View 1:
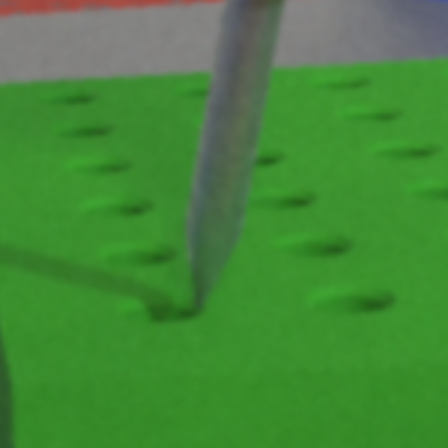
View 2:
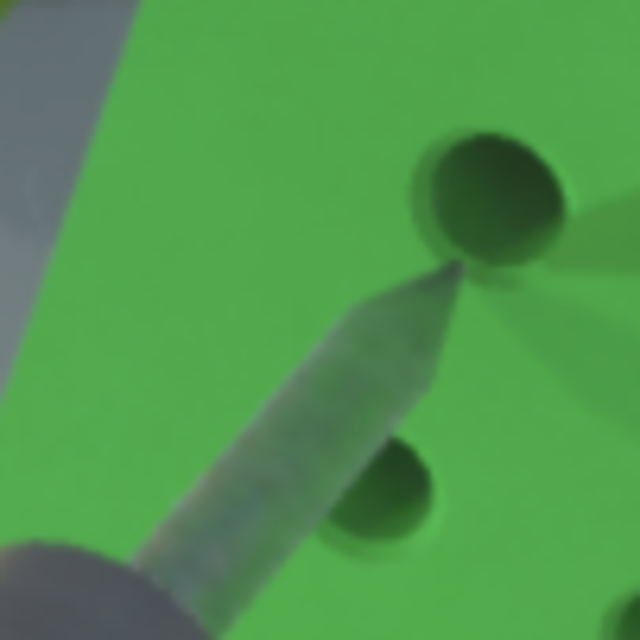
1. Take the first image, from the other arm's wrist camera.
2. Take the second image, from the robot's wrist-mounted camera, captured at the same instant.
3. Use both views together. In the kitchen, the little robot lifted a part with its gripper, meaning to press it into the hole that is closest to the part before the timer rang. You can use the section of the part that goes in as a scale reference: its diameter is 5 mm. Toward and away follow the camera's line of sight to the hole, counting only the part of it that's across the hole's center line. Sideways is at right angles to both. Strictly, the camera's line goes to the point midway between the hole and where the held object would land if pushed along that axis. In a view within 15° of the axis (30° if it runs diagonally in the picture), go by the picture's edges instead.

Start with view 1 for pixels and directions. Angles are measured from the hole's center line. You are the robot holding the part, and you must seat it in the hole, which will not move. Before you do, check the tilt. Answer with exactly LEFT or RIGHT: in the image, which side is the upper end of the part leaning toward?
RIGHT
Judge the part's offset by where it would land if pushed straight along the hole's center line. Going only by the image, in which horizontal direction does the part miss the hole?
Rightward
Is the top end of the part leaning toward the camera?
Yes
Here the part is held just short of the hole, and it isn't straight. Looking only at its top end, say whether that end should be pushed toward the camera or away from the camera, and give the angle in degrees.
Away from the camera, 8°
